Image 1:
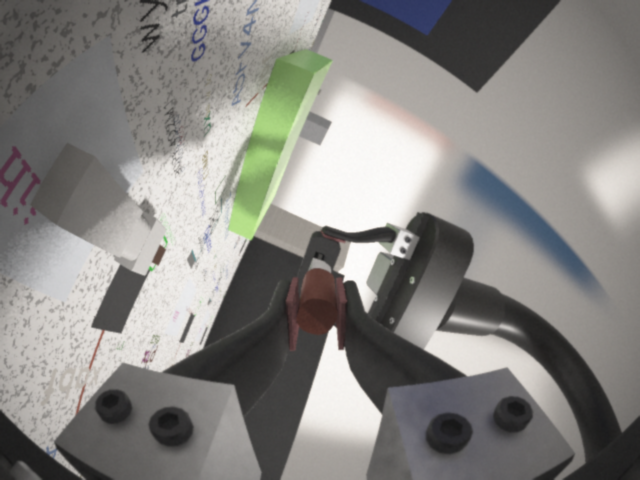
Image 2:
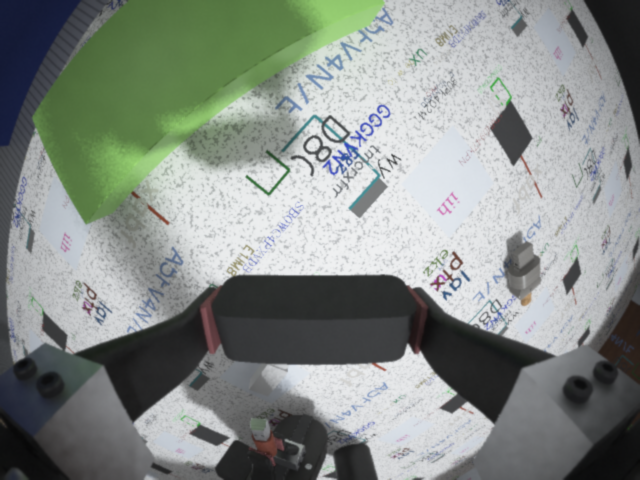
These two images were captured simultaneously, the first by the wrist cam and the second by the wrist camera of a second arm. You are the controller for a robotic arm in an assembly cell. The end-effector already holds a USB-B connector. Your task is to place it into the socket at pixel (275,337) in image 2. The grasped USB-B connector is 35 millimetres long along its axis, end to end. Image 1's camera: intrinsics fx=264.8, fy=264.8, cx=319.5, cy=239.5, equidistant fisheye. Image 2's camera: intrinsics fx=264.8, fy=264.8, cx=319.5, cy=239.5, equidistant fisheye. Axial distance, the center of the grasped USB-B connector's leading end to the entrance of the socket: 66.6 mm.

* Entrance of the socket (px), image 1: x=319, y=259
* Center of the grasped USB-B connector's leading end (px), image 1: x=318, y=270
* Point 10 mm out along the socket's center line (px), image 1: x=319, y=264
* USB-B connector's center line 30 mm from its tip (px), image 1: x=317, y=308
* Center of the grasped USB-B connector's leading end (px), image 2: x=258, y=424
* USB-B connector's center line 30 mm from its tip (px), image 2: x=266, y=447
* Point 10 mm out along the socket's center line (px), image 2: x=278, y=359
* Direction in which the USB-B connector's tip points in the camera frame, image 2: [0.00, -0.93, -0.38]
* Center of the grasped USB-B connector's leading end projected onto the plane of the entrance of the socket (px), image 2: x=226, y=323
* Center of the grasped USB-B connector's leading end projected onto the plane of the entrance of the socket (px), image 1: x=320, y=232
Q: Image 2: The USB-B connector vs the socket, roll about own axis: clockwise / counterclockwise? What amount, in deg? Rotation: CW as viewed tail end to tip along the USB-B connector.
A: 0°
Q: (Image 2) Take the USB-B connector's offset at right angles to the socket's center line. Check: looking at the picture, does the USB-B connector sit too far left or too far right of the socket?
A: Too far left
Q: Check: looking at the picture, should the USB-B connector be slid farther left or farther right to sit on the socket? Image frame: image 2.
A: Farther right
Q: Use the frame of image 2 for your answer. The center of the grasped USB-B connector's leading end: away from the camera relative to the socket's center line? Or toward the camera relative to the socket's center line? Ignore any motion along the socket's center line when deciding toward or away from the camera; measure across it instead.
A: Away
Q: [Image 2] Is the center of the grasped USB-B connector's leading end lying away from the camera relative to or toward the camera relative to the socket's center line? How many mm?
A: Away, 10.4 mm
